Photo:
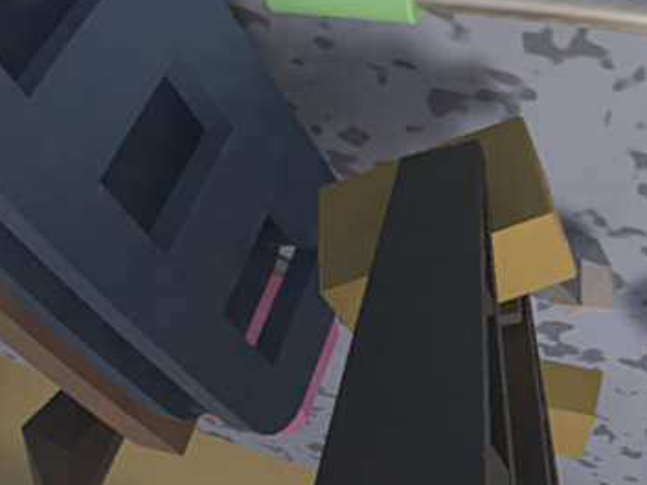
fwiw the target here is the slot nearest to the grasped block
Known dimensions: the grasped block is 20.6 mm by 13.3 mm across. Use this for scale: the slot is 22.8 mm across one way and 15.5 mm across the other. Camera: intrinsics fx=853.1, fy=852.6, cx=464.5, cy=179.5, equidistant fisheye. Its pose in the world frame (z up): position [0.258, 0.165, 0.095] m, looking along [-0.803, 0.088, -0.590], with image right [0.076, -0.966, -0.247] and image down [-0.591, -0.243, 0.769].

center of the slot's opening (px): (275, 279)
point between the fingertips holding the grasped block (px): (465, 205)
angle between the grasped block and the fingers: 99 degrees
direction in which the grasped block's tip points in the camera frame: [-0.94, 0.33, 0.12]
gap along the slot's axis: 13.7 mm
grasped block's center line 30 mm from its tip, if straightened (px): (534, 273)
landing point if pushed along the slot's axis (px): (262, 263)

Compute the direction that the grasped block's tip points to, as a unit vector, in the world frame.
[-0.36, 0.83, 0.42]

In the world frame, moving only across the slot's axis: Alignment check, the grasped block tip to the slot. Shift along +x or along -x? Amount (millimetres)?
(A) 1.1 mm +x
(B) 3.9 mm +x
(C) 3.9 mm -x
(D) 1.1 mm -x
C

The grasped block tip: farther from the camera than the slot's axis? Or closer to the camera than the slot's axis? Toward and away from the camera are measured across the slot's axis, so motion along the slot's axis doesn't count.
closer

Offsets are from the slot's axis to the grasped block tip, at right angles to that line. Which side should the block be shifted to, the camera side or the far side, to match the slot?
The far side, 3.5 mm.

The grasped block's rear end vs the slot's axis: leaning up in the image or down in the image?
up

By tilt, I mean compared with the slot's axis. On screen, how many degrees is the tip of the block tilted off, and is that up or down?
21°, down

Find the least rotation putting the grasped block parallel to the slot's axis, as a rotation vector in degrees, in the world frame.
[-23, -10, 0]

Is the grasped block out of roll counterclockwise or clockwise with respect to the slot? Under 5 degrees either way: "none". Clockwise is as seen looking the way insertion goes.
none

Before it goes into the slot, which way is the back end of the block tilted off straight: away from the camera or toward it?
The back end is tilted 14° away from the camera.
